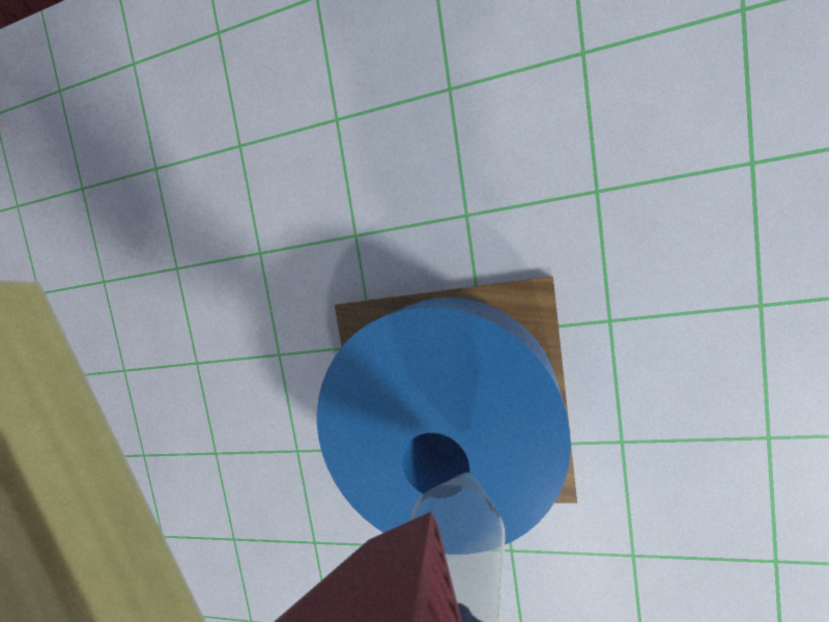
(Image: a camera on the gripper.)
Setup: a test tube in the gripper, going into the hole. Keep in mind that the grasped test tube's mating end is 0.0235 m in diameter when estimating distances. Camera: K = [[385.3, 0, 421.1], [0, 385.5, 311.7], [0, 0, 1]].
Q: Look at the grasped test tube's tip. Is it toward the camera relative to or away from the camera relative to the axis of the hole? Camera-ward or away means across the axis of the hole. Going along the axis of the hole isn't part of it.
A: Toward
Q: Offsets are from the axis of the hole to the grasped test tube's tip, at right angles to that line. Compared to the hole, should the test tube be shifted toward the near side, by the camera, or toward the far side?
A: Toward the far side, 7.5 mm.
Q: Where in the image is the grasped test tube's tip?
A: (467, 481)
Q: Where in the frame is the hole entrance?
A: (435, 465)
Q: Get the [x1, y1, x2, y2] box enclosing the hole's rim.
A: [401, 432, 469, 498]
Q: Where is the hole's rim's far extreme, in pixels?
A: (426, 495)
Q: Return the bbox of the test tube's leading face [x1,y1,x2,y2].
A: [458, 472, 477, 490]
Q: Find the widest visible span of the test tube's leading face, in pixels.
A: 20 px
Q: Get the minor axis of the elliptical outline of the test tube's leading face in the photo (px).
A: 17 px
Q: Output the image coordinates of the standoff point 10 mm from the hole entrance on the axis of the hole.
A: (428, 481)
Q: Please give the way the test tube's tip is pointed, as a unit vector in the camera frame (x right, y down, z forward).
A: [0.24, -0.13, 0.96]
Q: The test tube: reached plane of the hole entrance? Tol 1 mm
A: No
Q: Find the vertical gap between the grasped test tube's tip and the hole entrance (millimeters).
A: 13.8 mm
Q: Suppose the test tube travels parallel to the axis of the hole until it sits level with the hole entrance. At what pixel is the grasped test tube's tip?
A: (472, 459)
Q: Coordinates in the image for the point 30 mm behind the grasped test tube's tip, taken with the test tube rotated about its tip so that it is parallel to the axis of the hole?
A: (451, 555)
